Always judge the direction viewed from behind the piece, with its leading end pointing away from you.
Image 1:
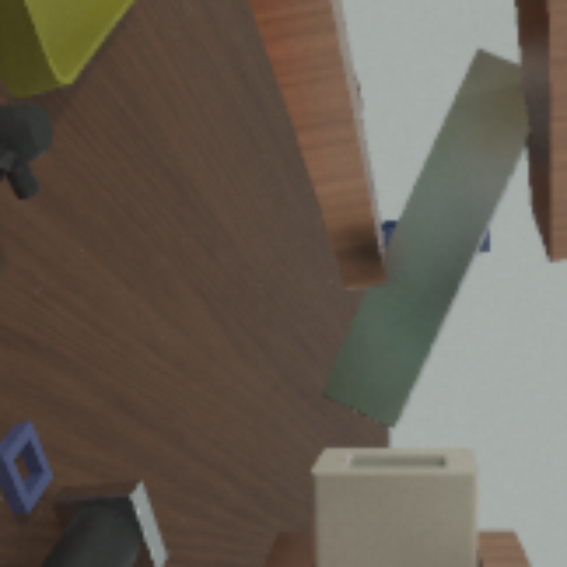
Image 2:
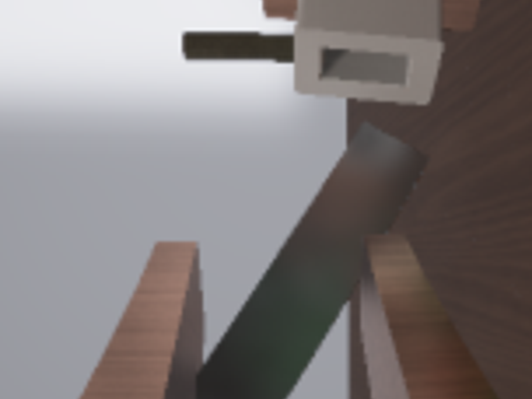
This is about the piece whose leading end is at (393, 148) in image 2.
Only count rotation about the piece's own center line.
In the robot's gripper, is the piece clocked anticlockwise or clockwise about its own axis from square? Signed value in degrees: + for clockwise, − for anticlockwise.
7.0
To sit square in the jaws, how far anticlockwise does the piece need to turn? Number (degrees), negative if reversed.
7.0
